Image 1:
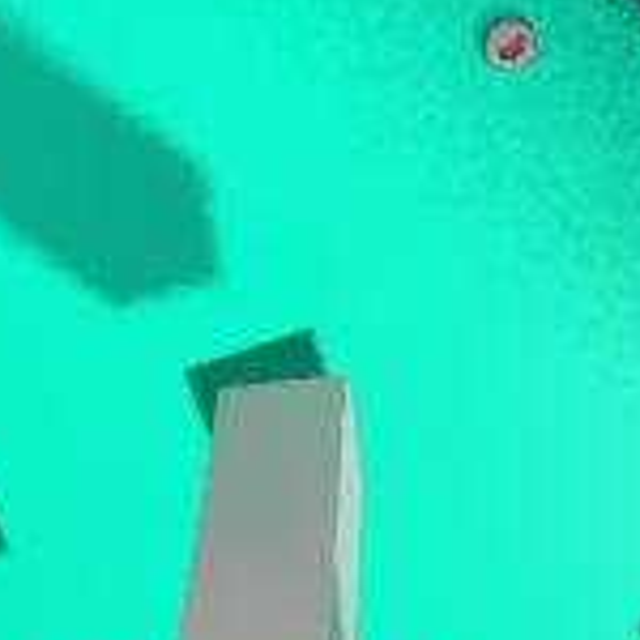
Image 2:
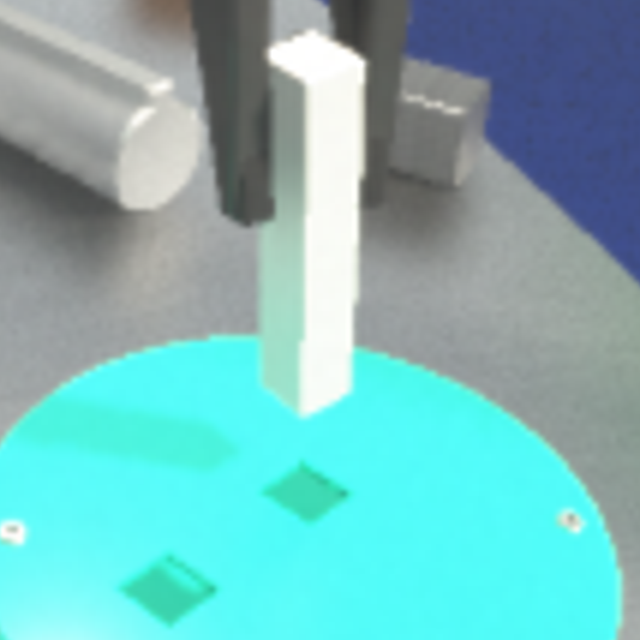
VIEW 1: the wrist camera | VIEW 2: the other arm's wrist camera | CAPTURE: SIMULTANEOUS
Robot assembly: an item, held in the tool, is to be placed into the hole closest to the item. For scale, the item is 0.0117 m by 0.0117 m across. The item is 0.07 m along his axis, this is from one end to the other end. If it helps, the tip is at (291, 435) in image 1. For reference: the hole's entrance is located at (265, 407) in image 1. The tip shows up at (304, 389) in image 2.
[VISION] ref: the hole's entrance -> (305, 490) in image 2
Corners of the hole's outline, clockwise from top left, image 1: (182, 372), (308, 331), (347, 442), (224, 480)
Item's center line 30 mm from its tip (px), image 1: (272, 614)
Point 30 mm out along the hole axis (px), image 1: (281, 556)
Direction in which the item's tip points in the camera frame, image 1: [0.16, -0.57, 0.81]
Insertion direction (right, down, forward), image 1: [0.06, -0.54, 0.84]
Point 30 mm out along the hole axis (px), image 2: (324, 364)
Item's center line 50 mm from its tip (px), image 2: (310, 162)
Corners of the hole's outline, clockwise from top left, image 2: (256, 488), (300, 458), (353, 492), (309, 524)
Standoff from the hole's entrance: 19.1 mm
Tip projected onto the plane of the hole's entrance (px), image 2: (293, 468)
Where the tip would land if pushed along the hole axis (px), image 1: (280, 348)
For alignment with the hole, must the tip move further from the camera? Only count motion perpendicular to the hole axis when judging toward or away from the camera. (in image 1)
Yes
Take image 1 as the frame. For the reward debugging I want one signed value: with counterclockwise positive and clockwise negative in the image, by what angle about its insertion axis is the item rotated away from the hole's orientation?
-10°
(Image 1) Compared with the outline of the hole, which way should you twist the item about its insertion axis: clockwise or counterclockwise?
Twist it counterclockwise.
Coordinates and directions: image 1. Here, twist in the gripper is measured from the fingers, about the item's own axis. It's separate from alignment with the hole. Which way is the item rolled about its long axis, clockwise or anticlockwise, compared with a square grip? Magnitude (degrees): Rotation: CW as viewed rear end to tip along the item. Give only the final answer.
Anticlockwise, 11°
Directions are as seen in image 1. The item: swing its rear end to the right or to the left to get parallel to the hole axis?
Right
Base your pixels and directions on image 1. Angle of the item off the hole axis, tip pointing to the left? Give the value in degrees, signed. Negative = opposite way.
-6
